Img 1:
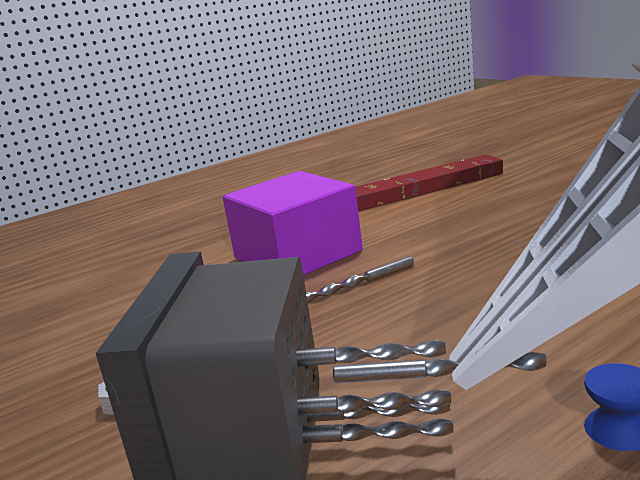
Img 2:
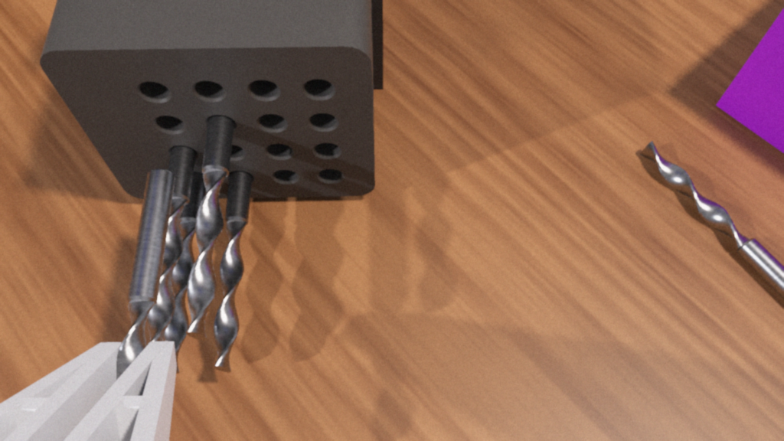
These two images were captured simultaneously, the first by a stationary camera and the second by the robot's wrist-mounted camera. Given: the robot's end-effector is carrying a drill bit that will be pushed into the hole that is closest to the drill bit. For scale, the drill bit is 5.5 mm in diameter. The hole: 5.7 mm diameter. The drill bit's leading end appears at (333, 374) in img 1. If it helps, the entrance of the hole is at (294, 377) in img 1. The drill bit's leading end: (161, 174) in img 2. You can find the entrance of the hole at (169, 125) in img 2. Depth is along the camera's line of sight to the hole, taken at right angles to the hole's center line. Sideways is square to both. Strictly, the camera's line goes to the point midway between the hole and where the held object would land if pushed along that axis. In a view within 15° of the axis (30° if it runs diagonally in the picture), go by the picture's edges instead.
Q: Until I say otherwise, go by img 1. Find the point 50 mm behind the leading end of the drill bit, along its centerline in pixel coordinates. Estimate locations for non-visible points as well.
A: (499, 363)

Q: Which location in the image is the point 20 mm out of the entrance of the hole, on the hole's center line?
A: (358, 373)

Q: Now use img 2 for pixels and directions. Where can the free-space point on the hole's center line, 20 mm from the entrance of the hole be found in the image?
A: (156, 205)

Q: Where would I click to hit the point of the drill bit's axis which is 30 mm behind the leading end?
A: (140, 311)

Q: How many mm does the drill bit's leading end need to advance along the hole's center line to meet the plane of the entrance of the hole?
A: 12.5 mm

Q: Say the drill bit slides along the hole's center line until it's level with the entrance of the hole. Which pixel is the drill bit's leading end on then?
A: (169, 125)

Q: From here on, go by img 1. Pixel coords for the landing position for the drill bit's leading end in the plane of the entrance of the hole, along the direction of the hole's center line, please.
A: (294, 377)

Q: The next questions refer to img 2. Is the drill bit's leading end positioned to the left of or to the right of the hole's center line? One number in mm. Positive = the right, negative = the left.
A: 0.0
